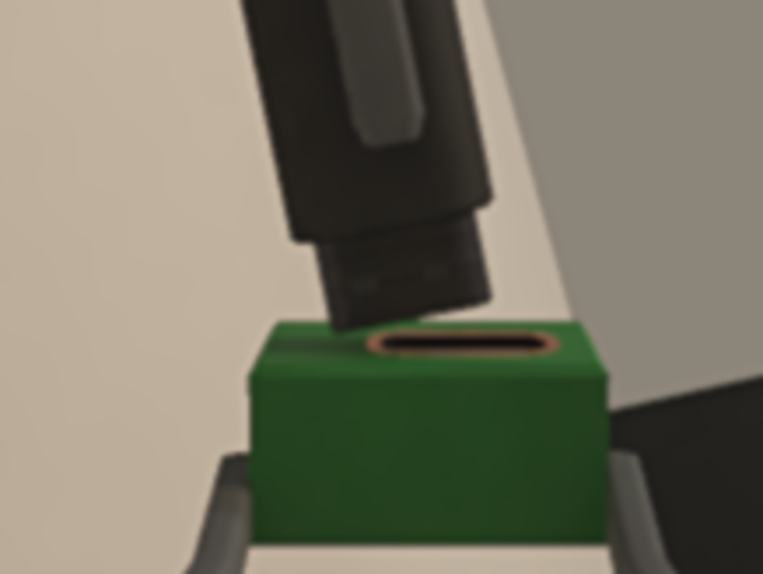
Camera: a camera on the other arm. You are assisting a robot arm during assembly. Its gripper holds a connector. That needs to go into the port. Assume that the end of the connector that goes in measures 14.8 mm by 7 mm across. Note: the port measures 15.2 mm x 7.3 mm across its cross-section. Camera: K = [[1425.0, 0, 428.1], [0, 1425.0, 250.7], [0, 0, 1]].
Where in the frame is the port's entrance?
(463, 342)
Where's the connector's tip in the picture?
(412, 315)
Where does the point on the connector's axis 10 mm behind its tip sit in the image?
(390, 206)
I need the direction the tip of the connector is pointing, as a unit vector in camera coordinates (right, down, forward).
[0.20, 0.98, 0.09]
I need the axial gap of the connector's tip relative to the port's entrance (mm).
2.7
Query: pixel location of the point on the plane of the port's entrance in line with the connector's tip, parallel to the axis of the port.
(412, 345)
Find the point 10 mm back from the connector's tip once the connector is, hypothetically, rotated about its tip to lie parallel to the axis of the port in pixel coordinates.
(412, 205)
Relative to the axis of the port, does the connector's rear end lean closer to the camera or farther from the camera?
farther
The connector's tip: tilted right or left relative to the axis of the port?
right
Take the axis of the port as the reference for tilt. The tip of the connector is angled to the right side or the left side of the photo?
It is angled to the right side.
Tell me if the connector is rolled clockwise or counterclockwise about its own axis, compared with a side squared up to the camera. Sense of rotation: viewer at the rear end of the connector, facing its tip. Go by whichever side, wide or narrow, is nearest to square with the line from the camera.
clockwise
